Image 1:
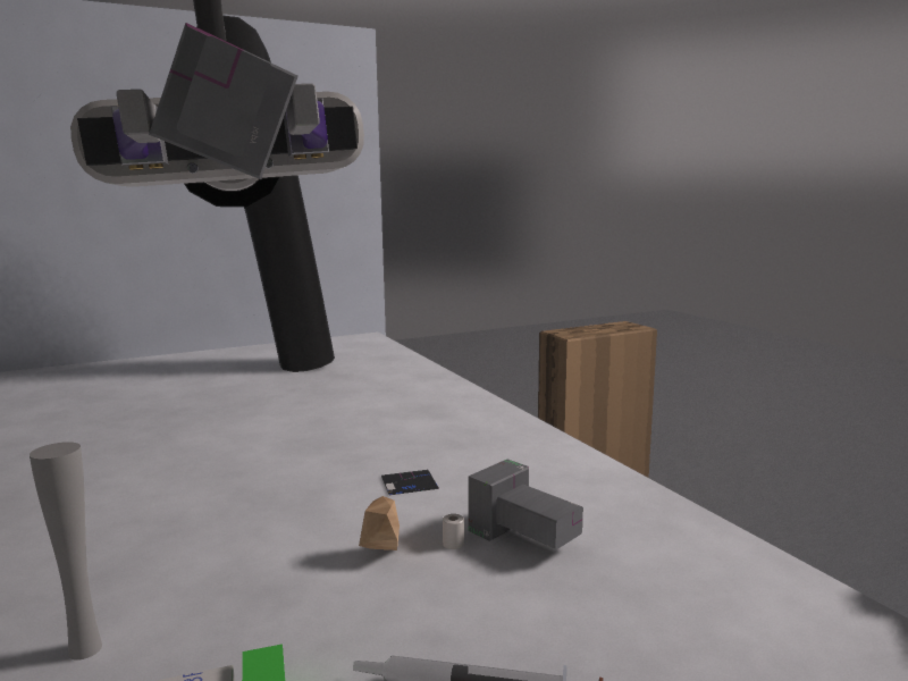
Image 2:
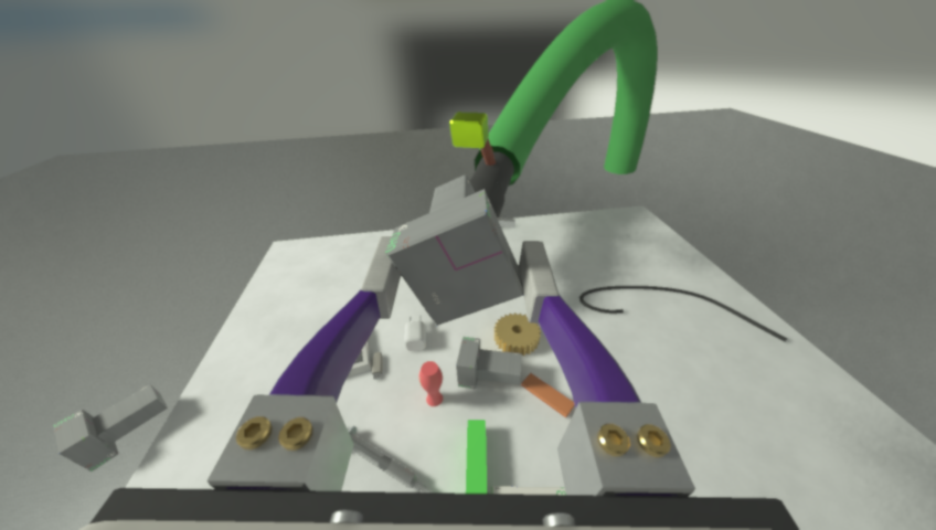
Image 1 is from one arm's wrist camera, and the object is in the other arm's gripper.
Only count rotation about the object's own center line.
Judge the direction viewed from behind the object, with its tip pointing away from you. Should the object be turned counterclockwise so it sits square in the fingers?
no
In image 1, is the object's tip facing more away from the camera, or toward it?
toward
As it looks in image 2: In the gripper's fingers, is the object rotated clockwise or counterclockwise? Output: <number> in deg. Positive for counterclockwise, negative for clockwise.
+26.8
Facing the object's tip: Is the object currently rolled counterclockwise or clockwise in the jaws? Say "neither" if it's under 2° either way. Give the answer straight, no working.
clockwise
